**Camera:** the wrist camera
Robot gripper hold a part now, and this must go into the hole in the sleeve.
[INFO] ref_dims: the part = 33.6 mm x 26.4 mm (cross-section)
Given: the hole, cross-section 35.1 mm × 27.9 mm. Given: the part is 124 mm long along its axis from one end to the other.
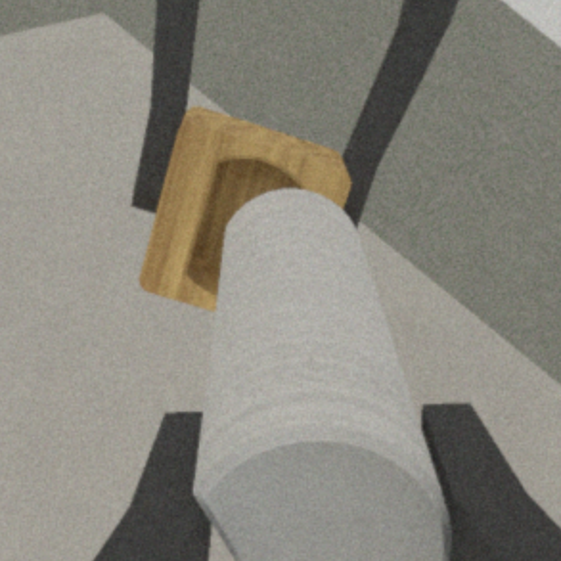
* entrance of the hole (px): (242, 233)
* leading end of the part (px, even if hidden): (289, 259)
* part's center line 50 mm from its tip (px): (296, 336)
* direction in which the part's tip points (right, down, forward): [0.00, -0.45, 0.89]
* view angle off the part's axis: 17°
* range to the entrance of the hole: 24.3 cm

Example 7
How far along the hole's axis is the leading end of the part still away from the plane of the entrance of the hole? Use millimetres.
Unclear from nearly end-on: roughly 0 to 25 mm. A side view would settle it.
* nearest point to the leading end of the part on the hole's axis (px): (242, 244)
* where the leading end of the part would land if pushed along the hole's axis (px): (288, 247)

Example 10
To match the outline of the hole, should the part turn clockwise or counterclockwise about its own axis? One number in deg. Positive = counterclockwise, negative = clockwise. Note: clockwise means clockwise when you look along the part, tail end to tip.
-45

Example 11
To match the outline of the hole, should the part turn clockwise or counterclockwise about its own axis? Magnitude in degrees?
clockwise, 45°

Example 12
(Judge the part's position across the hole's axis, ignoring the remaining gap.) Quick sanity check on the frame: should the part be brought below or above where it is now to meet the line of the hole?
Above

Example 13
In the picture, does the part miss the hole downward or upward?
It misses downward in the picture.

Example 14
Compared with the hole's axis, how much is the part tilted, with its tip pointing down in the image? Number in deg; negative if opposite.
-1

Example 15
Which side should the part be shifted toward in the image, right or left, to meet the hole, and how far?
Left, 11.1 mm

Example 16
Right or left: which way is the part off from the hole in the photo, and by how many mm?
Right, 11.1 mm
